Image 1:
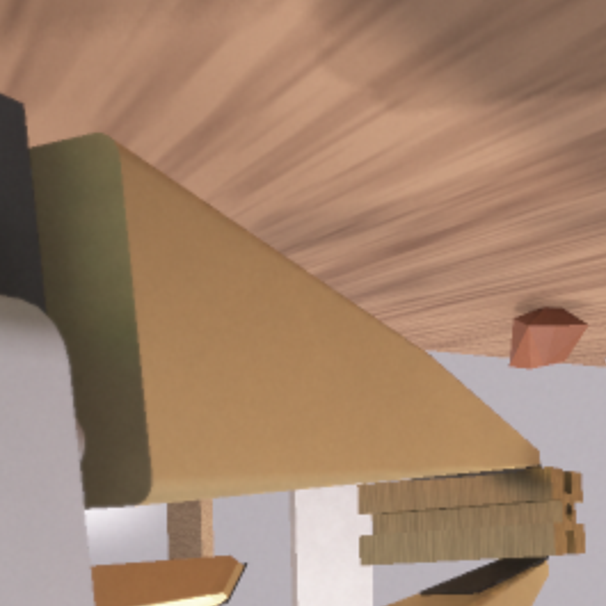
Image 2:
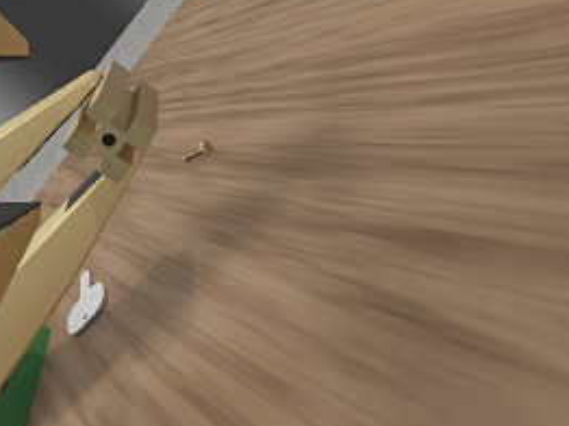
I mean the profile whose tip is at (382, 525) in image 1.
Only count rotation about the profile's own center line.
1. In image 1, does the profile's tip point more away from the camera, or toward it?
Away
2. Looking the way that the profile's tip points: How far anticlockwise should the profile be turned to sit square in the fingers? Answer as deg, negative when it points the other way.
+7
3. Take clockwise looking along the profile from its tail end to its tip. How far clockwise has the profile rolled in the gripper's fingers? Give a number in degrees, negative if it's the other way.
+7
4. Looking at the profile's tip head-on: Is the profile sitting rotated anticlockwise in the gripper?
Yes
